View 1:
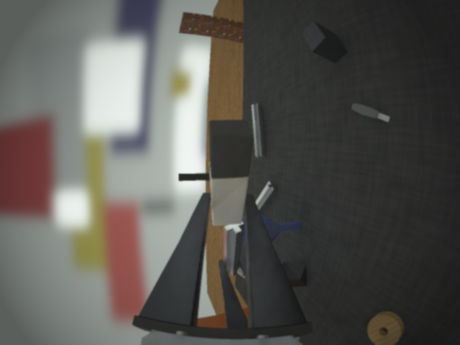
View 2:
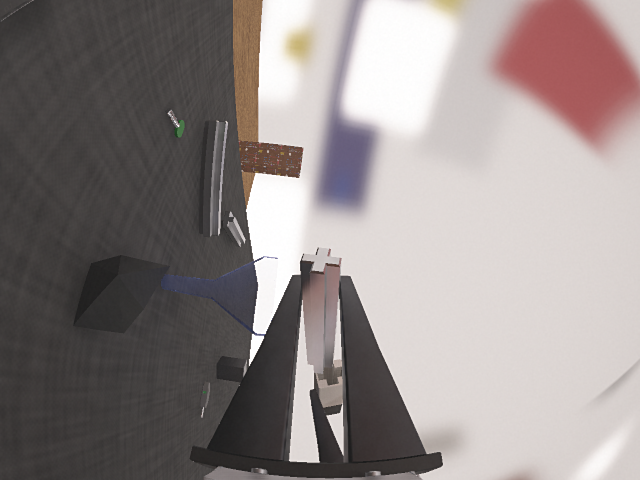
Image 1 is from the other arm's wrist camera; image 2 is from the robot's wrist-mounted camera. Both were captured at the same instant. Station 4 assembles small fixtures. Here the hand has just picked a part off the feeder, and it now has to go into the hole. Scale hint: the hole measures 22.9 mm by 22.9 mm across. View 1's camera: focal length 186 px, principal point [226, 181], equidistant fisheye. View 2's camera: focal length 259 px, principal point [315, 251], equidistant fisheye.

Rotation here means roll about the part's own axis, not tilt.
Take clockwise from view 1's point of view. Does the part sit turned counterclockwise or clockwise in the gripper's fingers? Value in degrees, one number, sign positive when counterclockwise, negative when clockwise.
+9
